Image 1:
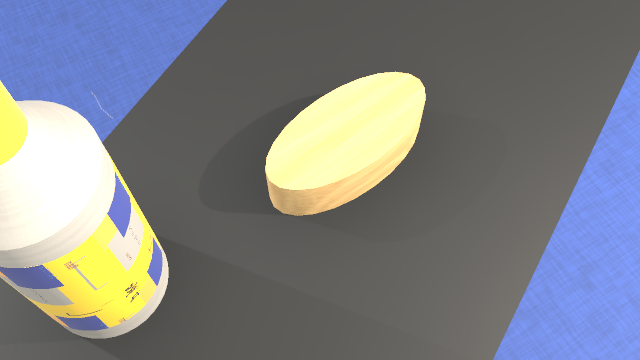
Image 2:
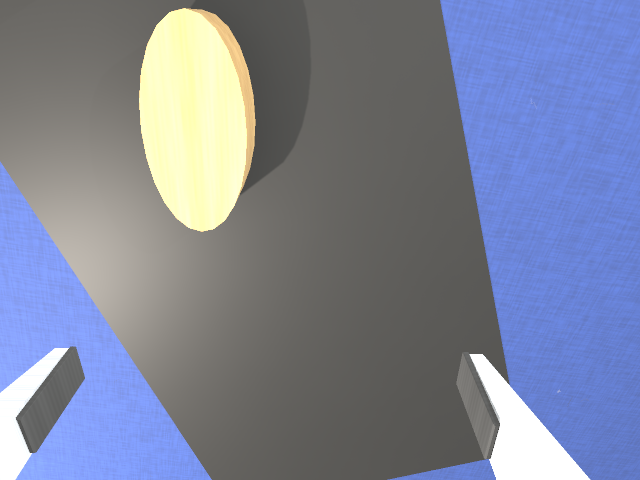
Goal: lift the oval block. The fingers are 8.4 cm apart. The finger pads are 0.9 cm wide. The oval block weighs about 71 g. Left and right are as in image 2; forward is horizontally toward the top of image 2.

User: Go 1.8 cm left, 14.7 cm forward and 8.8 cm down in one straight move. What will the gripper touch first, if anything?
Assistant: The bottle
